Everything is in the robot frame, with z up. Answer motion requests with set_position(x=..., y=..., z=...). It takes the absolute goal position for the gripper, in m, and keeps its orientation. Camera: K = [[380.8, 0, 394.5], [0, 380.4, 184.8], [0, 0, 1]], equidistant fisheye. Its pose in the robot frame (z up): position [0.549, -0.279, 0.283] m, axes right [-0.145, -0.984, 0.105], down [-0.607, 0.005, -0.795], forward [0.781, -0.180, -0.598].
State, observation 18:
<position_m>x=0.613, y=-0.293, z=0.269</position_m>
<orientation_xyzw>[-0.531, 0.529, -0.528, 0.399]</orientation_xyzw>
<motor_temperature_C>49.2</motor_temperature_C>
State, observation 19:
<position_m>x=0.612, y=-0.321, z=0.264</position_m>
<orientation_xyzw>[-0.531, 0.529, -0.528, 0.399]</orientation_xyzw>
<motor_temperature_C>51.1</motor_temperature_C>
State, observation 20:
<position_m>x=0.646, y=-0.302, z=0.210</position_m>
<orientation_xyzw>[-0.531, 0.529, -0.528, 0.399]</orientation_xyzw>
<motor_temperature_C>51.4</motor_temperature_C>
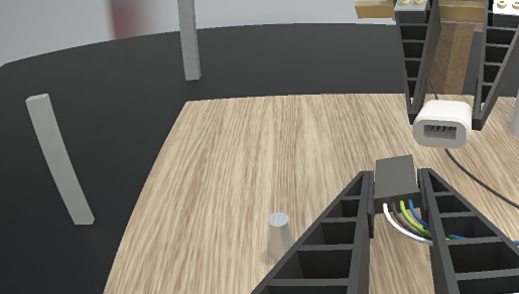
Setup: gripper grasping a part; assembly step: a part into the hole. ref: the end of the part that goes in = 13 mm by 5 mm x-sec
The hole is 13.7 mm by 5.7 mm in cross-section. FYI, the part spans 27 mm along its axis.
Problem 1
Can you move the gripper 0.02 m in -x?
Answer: set_position(x=0.626, y=-0.302, z=0.210)
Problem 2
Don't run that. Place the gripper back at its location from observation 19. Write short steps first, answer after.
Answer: Now at x=0.646, y=-0.302, z=0.210
Move by x=-0.034, y=-0.019, z=0.054
x: 0.646 - 0.034 = 0.612
y: -0.302 - 0.019 = -0.321
z: 0.210 + 0.054 = 0.264
Answer: set_position(x=0.612, y=-0.321, z=0.264)
